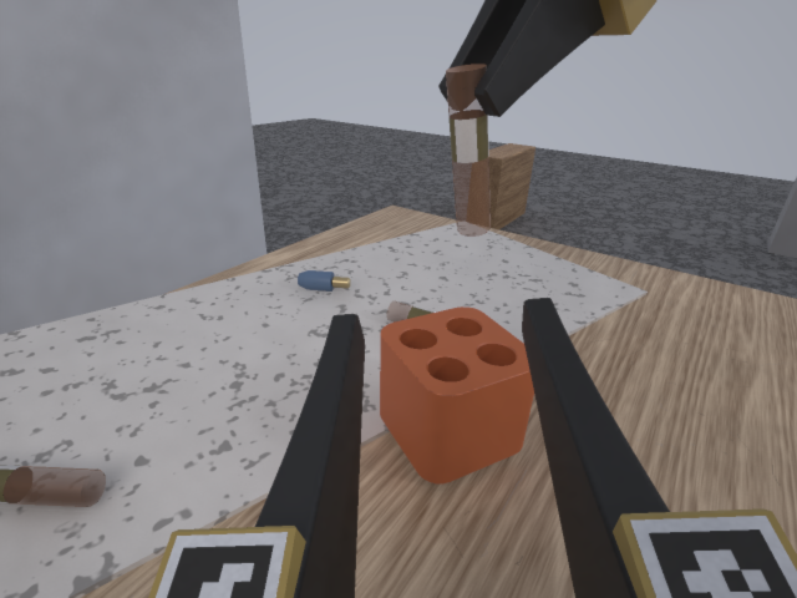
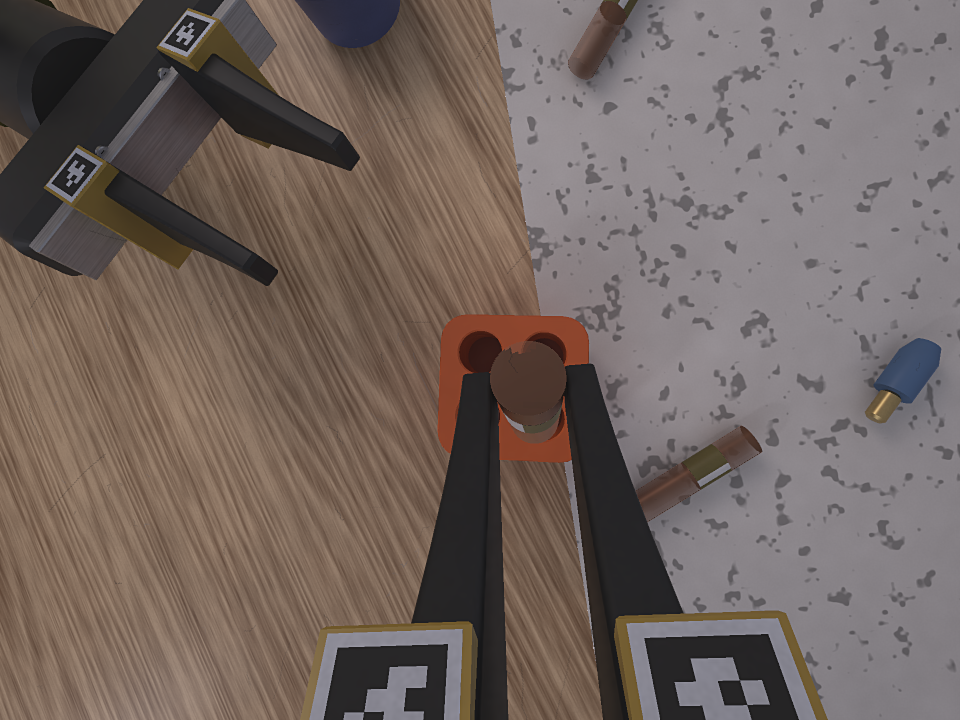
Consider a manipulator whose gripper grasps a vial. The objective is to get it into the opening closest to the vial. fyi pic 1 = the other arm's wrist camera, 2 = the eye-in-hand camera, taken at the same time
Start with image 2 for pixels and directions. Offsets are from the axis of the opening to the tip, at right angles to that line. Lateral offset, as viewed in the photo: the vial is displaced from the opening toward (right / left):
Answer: Left

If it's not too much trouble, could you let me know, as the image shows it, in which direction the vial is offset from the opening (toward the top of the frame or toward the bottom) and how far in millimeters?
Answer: Toward the top of the frame, 2.8 mm

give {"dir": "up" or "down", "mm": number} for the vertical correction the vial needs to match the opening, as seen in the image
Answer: {"dir": "down", "mm": 2.8}

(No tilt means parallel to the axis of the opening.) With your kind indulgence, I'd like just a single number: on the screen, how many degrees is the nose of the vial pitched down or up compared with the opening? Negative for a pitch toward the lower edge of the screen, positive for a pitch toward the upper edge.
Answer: -11.0°

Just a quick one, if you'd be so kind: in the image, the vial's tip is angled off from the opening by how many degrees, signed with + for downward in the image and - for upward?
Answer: +11.0°
